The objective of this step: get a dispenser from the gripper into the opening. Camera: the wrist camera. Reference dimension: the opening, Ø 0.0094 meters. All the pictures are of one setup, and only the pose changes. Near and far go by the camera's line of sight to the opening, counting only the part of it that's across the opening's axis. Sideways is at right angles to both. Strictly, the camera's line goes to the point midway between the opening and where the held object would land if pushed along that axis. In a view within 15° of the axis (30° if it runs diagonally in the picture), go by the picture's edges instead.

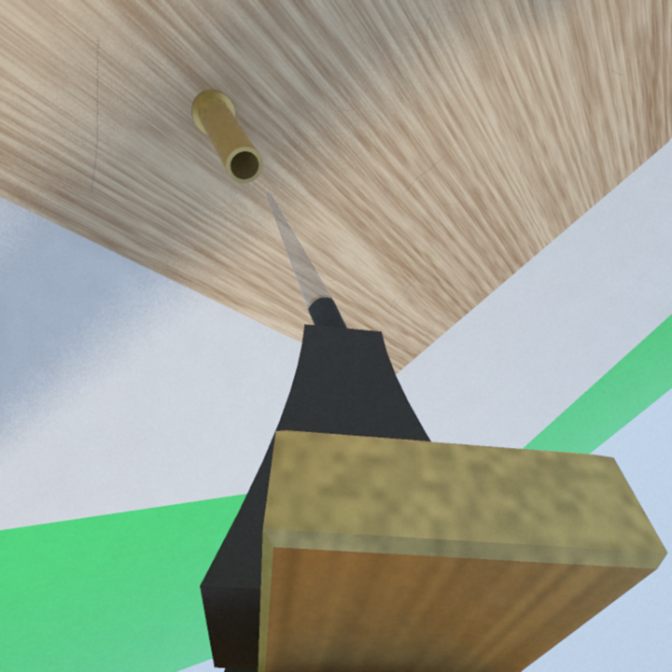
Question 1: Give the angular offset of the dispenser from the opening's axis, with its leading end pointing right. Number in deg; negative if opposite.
+4.2
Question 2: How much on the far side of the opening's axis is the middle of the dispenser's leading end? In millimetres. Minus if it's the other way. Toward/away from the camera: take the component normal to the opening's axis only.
-1.2
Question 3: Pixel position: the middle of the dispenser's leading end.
(268, 193)

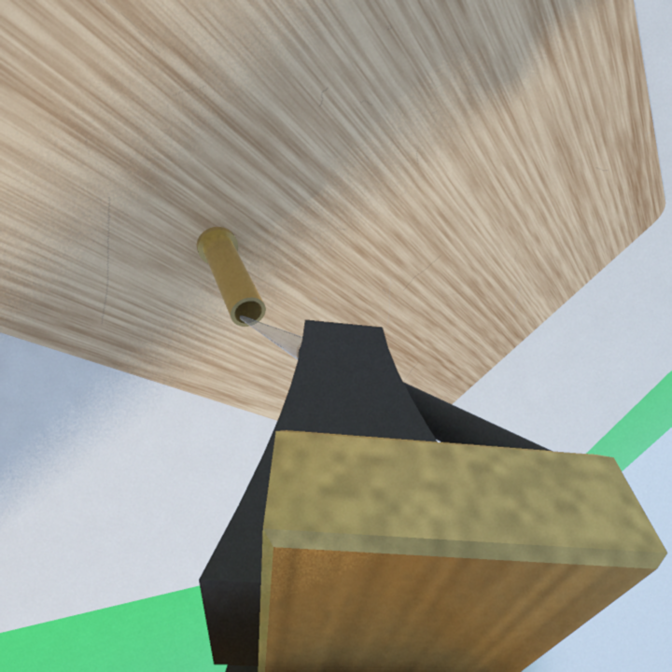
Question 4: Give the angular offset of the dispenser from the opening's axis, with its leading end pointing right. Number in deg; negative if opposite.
-15.7
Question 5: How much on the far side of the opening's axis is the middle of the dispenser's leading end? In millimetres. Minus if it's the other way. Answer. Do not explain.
-0.9
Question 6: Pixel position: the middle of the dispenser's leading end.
(241, 317)

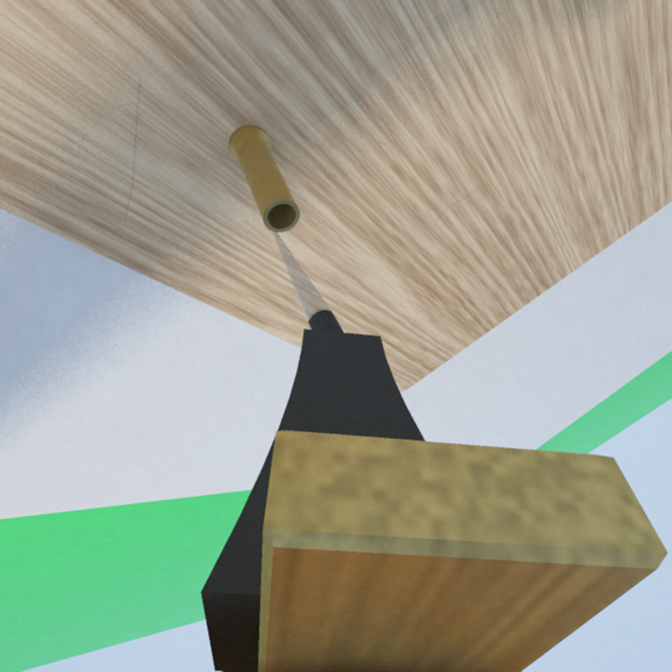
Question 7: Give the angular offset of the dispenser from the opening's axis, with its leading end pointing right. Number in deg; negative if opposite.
-3.0
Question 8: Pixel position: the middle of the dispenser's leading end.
(274, 232)
